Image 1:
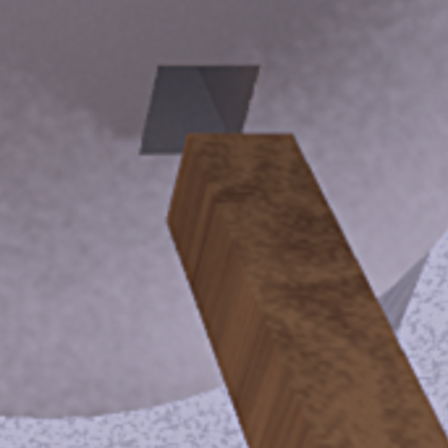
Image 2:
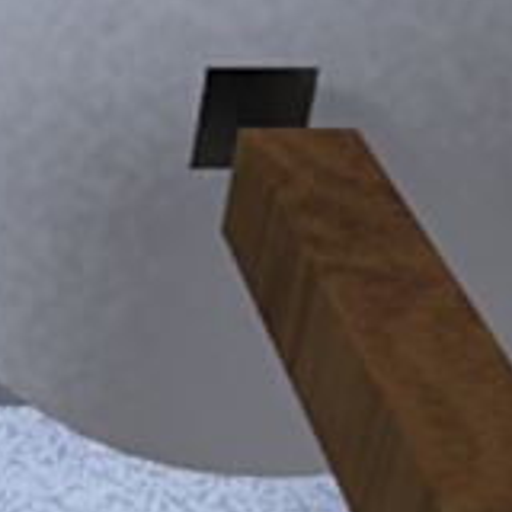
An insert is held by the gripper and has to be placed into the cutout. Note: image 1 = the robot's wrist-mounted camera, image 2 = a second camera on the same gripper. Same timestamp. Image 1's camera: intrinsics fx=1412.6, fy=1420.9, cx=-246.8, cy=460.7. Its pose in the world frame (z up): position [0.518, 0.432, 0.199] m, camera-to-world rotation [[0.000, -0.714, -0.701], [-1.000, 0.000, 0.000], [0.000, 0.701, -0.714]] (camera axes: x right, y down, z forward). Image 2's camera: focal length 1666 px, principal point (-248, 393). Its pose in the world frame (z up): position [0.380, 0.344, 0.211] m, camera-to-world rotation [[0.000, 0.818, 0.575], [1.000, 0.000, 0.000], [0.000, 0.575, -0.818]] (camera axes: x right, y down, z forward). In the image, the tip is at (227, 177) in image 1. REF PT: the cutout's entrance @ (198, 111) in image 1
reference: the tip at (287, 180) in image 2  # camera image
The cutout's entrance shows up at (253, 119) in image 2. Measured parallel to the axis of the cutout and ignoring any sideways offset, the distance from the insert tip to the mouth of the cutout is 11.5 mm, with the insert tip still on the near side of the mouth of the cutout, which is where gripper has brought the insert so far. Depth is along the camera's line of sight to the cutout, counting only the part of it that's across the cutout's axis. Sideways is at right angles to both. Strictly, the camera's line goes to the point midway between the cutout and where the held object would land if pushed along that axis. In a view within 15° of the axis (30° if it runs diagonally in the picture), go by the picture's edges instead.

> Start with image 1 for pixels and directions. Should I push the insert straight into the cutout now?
Yes. It's lined up and straight, so push it straight in.
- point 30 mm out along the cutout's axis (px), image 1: (280, 302)
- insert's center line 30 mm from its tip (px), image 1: (321, 396)
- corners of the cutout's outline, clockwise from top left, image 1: (159, 66), (260, 66), (236, 154), (139, 154)
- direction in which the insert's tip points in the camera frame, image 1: [0.00, -0.70, 0.71]
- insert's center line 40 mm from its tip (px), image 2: (452, 479)
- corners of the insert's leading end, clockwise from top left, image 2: (239, 128), (356, 128), (333, 230), (220, 230)
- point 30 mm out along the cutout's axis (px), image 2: (354, 299)
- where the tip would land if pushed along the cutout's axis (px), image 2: (252, 118)
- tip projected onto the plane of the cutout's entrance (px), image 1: (199, 112)
